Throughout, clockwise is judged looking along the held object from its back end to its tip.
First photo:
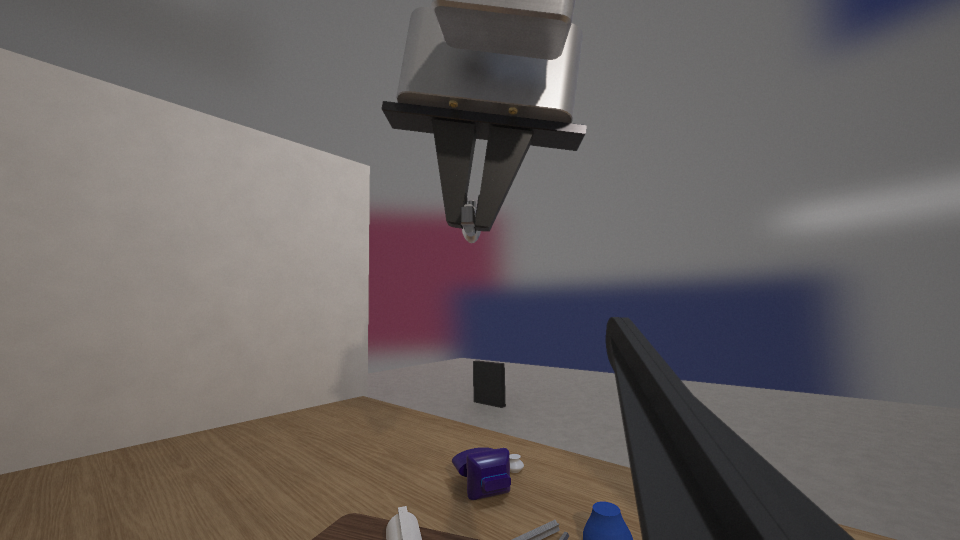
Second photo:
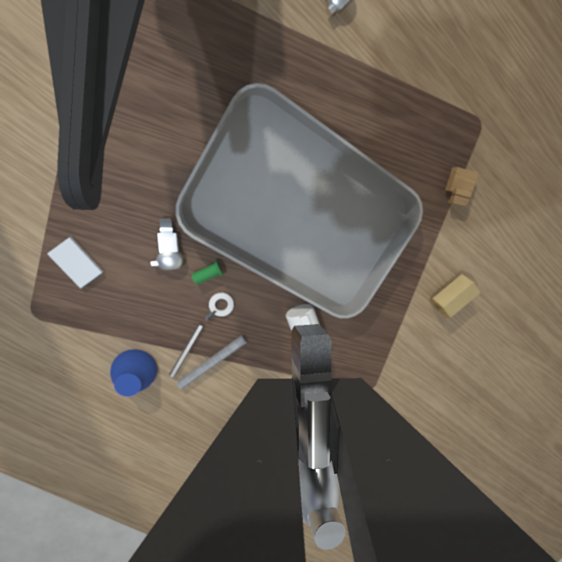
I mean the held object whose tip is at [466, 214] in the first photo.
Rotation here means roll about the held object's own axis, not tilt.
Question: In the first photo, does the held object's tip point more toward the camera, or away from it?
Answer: toward
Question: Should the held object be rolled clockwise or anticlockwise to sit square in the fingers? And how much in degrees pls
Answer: anticlockwise, 9°
